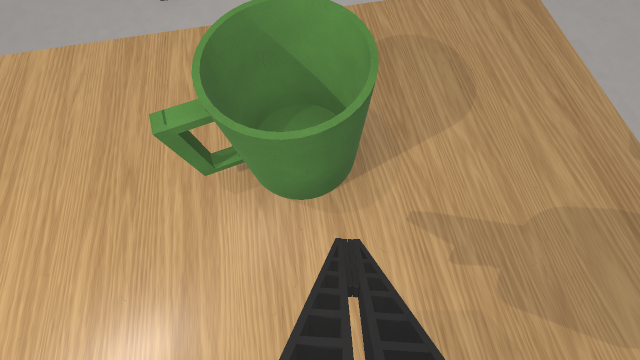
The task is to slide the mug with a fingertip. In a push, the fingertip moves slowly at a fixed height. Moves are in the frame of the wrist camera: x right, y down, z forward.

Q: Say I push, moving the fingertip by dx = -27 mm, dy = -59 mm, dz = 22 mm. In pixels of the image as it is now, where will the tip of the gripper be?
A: [296, 128]

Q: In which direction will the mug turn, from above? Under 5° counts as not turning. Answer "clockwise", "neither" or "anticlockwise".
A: neither

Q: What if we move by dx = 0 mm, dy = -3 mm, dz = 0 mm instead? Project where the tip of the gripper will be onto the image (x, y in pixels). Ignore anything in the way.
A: [347, 237]

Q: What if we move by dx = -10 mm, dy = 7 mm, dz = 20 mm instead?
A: [324, 247]

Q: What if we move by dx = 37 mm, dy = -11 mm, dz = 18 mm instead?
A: [410, 214]

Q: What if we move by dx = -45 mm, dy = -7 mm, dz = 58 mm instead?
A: [274, 212]
